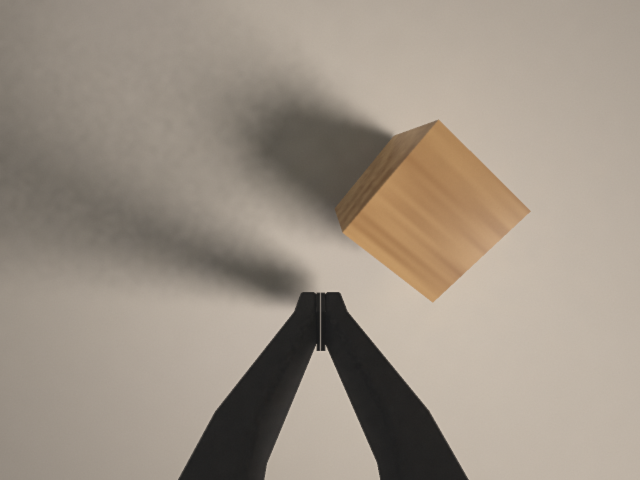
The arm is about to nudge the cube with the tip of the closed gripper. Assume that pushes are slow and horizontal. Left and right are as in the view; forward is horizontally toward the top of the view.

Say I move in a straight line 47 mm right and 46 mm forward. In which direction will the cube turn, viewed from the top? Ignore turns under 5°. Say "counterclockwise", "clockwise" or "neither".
counterclockwise
